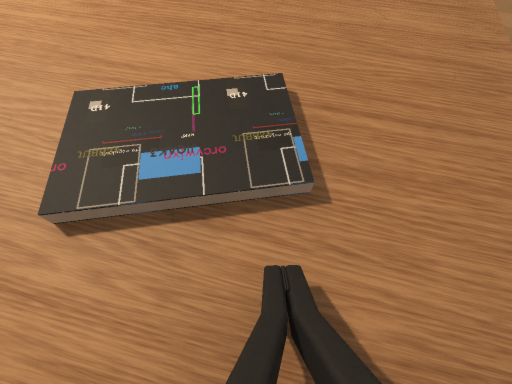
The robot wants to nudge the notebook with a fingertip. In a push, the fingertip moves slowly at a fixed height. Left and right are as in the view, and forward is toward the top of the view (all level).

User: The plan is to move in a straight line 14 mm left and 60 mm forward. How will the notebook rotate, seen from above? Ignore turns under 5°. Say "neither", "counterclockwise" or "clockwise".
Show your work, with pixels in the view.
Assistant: The push goes from (282, 278) to (251, 162).
In the view, it goes mostly up.
The center of mass is at (183, 138).
The push's line passes right of the center of mass.
Pushing up, right of the center of mass, turns it counterclockwise.
Answer: counterclockwise
